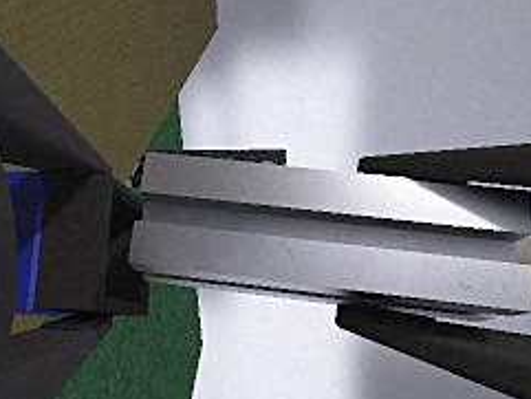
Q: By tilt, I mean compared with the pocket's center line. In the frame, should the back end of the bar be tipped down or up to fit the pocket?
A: up
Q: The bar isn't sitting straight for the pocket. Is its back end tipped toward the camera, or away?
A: Away
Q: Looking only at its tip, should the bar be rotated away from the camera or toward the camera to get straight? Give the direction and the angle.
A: Away from the camera, 9.0°
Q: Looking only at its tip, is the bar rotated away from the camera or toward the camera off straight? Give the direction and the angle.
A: Toward the camera, 9.0°
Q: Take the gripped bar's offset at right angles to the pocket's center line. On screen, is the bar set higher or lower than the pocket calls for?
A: higher
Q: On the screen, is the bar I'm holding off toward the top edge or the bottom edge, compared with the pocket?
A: top
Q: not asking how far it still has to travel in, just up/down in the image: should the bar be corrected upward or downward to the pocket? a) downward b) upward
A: a
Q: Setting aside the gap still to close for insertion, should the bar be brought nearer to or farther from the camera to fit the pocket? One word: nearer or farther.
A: farther
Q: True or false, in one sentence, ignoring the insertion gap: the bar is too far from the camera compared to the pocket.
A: False, it is not too far from the camera.
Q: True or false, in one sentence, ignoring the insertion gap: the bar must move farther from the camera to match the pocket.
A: True, it must move farther from the camera.
